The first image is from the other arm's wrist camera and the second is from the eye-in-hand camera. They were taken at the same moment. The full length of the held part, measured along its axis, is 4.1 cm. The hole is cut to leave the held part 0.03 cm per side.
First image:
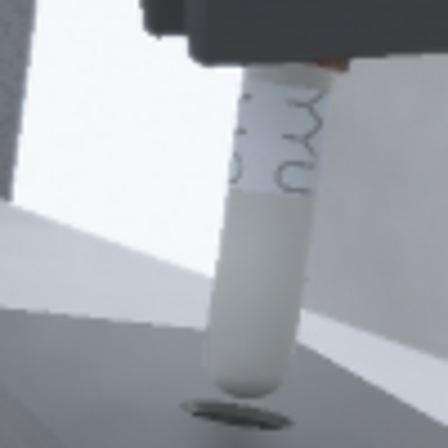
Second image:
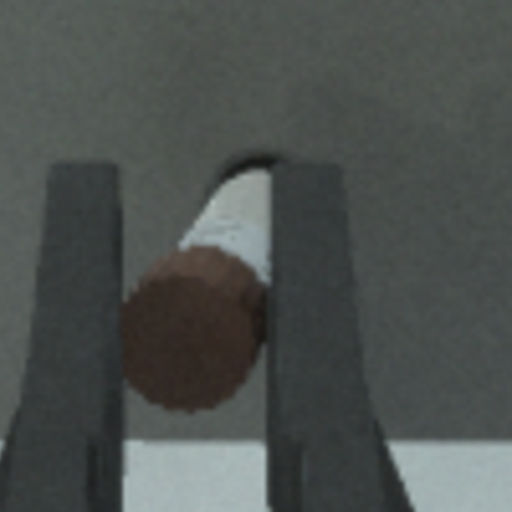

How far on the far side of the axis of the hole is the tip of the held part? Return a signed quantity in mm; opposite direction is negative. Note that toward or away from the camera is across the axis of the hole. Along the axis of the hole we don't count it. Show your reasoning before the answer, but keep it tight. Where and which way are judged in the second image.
The second image: tip at (264, 209), hole at (265, 207)
The first image: tip at (242, 398), hole at (236, 414)
Let g be the gap along the axis, d the offset away from the second image's camera, and s the offset to the right in the second image
s ≈ 0.0 mm
In the second image it looks 0.2 mm out along the axis: 0.27 g + 0.96 d = 0.2
In the first image it looks 1.7 mm out along the axis: 0.98 g - 0.02 d - 0.18 s = 1.7
Solving: g = 1.7 mm, d = -0.3 mm
Answer: -0.3
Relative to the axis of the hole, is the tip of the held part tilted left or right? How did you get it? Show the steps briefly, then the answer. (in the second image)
Tip at (264, 209)
30 mm back along its center line: (208, 302)
If it were straight, that would be at (242, 306)
The difference has a component of 33.7 px left
At about 12.38 px/mm, that's 33.7 / 12.38 = 2.7 mm
Its rear end leans asin(2.7 / 30) = 5° that way, so its tip points right
Answer: Right
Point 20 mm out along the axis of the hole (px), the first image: (270, 213)
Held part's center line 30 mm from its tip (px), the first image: (286, 90)
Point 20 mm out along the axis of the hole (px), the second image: (251, 269)
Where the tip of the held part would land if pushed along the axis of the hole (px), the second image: (265, 204)
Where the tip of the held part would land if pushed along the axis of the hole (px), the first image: (239, 415)
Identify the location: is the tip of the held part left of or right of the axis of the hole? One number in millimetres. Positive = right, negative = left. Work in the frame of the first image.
+0.3
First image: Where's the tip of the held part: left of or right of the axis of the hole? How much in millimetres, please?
Right, 0.3 mm
